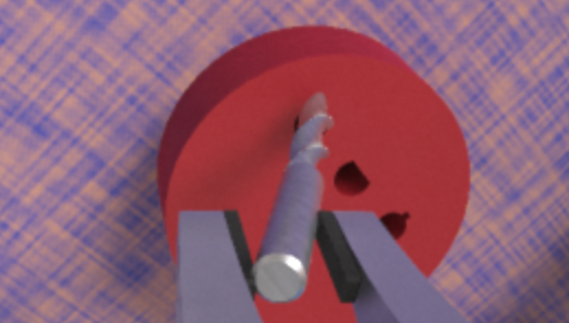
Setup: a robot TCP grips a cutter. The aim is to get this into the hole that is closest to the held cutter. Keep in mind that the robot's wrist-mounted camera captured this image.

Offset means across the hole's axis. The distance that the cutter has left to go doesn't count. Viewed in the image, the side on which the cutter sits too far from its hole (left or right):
Right
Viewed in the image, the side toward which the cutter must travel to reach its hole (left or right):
Left
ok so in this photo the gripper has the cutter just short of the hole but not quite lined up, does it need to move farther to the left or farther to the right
farther to the left
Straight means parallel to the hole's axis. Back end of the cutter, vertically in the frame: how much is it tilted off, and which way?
4°, up
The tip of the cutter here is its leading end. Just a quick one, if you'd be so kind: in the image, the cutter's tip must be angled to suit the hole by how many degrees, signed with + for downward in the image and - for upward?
-4°
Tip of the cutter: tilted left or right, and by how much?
Right by 20°
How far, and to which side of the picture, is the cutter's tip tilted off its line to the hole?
20° to the right
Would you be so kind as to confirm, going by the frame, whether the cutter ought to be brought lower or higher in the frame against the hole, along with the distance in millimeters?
Lower, 4.3 mm
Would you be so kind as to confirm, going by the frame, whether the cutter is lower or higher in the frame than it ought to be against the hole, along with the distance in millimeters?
Higher, 4.3 mm
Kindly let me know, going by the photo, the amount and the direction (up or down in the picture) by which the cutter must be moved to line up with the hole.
Down, 4.3 mm
